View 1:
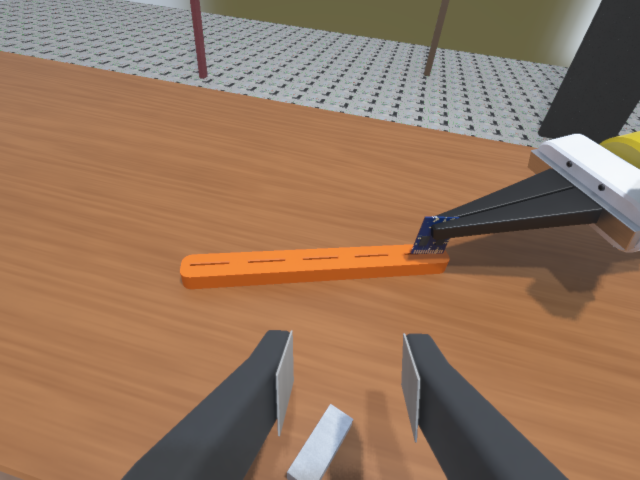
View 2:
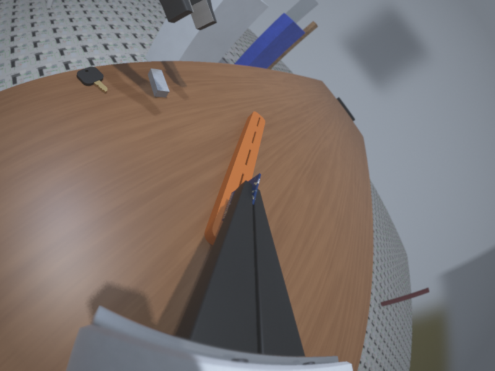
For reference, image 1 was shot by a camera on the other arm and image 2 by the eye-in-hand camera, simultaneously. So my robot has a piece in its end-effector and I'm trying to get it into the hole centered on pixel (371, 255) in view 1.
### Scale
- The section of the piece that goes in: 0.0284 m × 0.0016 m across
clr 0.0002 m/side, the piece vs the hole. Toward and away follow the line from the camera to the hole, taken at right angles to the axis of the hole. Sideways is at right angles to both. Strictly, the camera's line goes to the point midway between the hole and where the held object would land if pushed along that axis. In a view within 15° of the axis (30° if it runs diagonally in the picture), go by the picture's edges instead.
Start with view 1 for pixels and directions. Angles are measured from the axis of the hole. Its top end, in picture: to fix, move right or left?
left
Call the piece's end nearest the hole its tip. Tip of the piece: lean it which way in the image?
Right
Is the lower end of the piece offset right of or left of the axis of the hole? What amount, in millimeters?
Right, 42.3 mm
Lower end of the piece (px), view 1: [426, 253]
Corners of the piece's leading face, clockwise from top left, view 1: [410, 252], [442, 252], [442, 253], [411, 253]
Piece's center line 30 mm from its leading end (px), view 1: [439, 224]
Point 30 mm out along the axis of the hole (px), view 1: [378, 227]
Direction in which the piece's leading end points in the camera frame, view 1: [-0.14, 0.76, 0.63]
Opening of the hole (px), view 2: [240, 183]
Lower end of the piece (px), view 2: [227, 206]
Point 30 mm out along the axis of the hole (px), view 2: [261, 168]
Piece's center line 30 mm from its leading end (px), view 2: [250, 191]
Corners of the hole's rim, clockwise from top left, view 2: [242, 173], [244, 174], [238, 194], [237, 193]
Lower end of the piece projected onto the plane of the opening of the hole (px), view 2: [220, 210]
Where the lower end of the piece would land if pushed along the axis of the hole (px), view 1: [423, 261]
